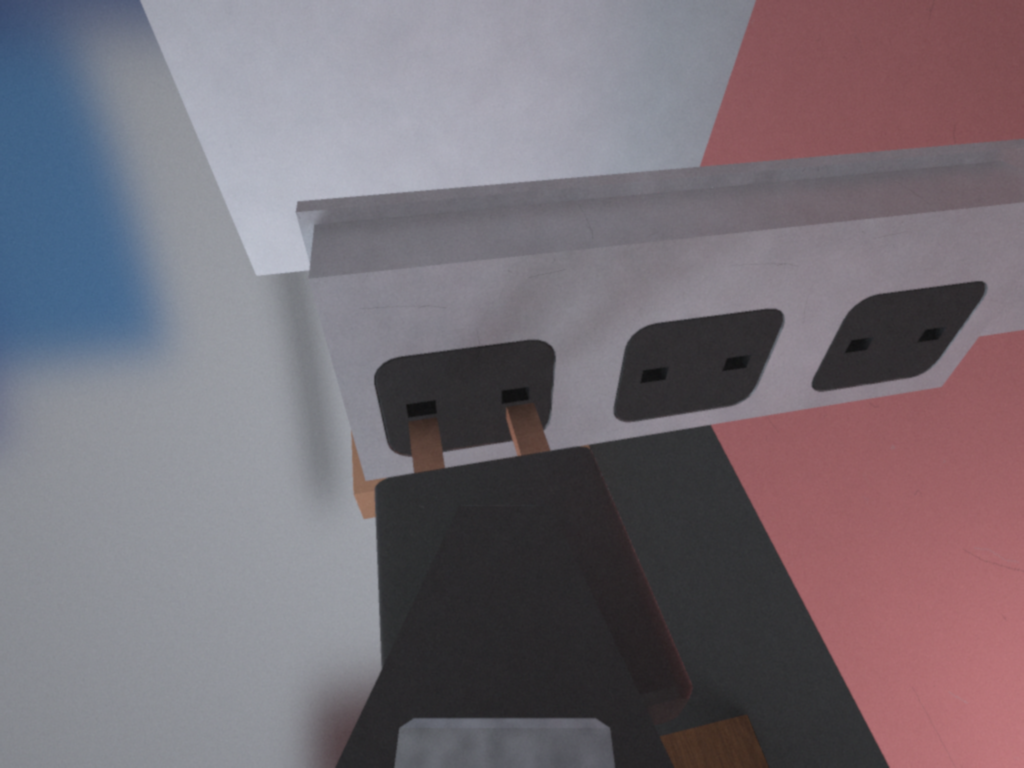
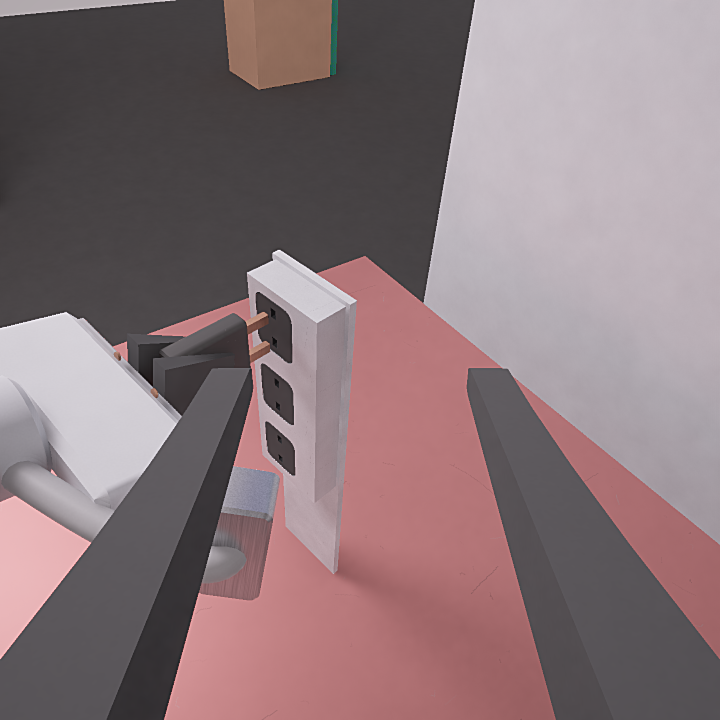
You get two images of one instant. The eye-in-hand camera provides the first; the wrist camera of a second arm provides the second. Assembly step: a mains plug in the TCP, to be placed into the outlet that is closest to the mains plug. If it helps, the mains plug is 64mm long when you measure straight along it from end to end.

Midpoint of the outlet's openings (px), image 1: (469, 402)
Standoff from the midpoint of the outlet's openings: 4.7 mm
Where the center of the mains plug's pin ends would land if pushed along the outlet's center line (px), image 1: (468, 402)
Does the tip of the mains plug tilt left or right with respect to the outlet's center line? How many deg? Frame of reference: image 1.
0°
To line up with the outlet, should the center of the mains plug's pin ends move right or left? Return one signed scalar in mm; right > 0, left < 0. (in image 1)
0.1
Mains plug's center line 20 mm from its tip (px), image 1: (488, 487)
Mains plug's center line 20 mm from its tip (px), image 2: (239, 347)
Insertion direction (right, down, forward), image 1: [-0.20, -0.66, 0.72]
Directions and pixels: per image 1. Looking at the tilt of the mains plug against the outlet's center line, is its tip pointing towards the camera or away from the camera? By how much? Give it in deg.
0°
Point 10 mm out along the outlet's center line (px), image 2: (260, 336)
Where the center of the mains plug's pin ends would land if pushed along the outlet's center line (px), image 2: (273, 328)
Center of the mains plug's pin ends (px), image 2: (267, 331)
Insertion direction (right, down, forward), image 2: [0.70, -0.46, 0.55]
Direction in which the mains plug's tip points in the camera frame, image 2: [0.70, -0.46, 0.55]
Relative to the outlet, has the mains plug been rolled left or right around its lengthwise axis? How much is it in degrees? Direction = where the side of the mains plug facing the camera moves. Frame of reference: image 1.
0°
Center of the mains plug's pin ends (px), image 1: (472, 416)
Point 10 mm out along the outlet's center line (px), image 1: (476, 433)
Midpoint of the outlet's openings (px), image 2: (274, 328)
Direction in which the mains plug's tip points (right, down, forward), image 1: [-0.21, -0.66, 0.72]
